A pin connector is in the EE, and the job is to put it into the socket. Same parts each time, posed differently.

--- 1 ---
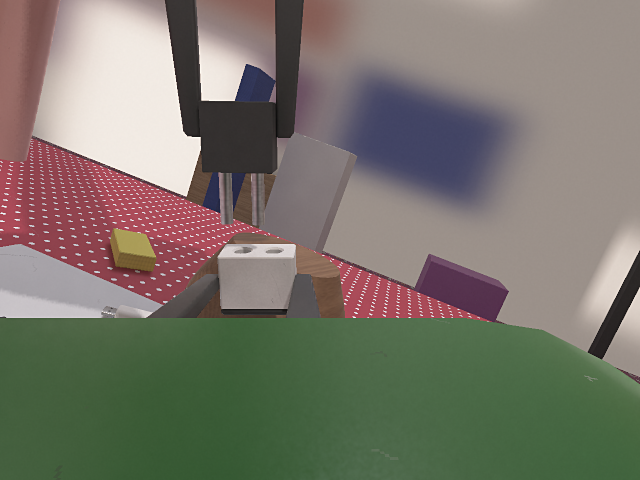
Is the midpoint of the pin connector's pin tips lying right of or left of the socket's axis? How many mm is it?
Left, 5.3 mm

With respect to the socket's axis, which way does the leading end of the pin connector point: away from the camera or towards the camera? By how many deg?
Towards, 1.0°

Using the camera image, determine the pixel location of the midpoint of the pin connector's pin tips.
[242, 223]

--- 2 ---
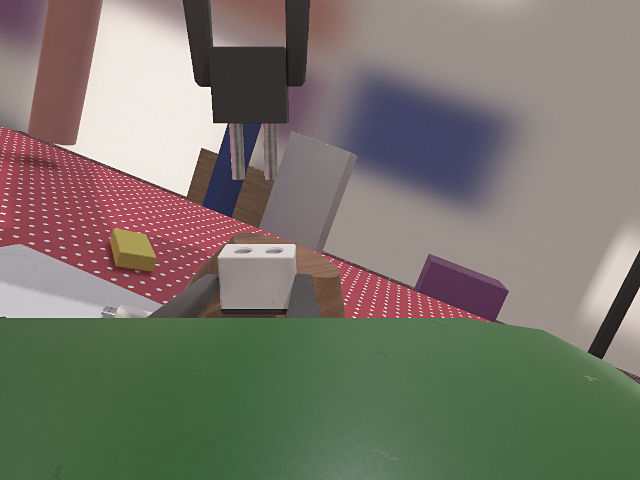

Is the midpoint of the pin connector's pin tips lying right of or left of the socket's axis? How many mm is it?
0.0 mm

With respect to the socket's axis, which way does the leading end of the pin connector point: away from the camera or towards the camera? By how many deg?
0.0°

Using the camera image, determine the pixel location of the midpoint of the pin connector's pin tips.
[255, 178]

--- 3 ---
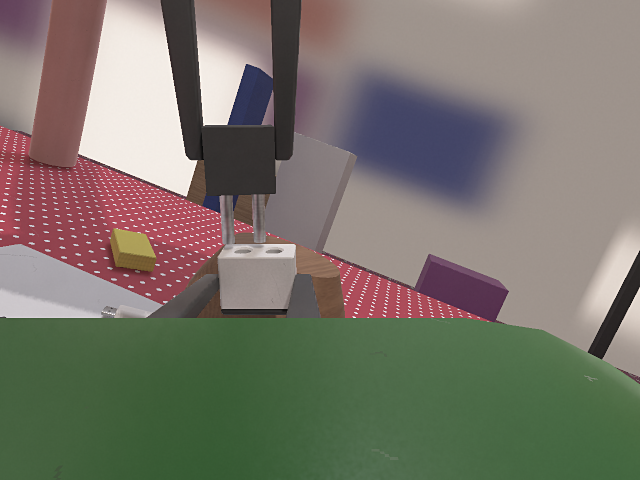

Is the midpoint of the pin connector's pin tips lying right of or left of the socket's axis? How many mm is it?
Left, 5.1 mm

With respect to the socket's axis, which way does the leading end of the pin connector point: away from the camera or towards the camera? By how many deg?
0.0°

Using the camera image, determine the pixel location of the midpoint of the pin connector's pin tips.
[244, 242]

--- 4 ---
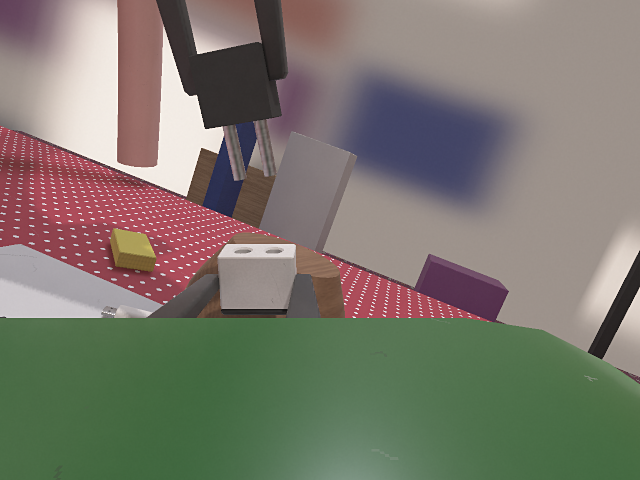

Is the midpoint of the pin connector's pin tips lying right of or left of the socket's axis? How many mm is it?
Right, 0.2 mm

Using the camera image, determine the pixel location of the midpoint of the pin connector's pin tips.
[255, 177]

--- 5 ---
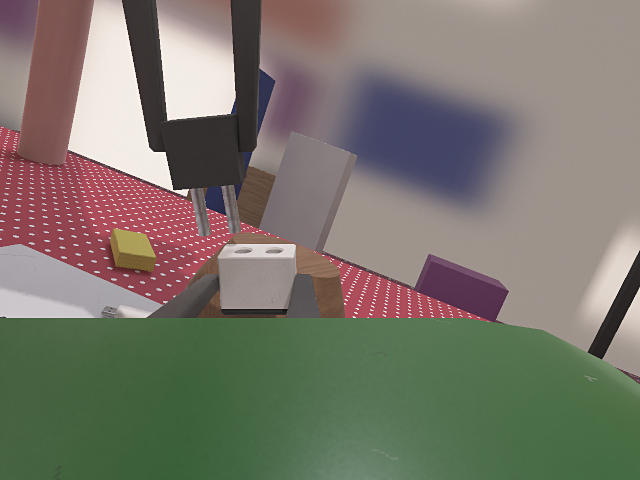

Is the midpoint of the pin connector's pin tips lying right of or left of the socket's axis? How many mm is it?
Left, 14.2 mm

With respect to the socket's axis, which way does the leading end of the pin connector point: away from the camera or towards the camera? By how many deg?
Away, 1.5°

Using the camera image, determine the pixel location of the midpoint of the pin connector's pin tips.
[220, 233]

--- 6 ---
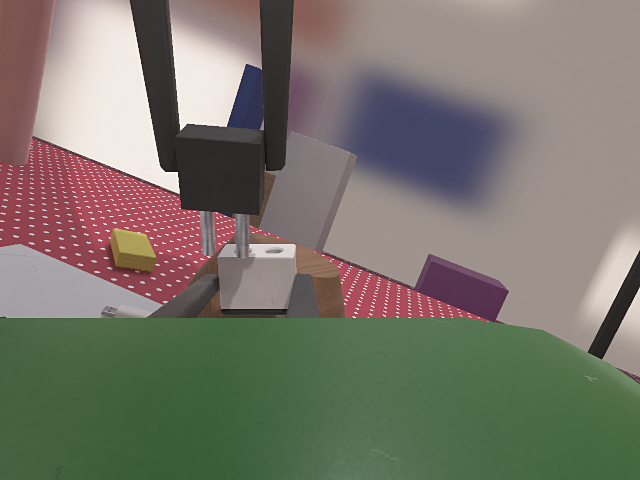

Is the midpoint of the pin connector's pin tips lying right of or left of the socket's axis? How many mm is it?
Left, 11.8 mm

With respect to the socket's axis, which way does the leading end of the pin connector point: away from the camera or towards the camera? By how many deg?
Away, 14.6°

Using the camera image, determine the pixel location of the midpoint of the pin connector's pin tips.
[225, 253]
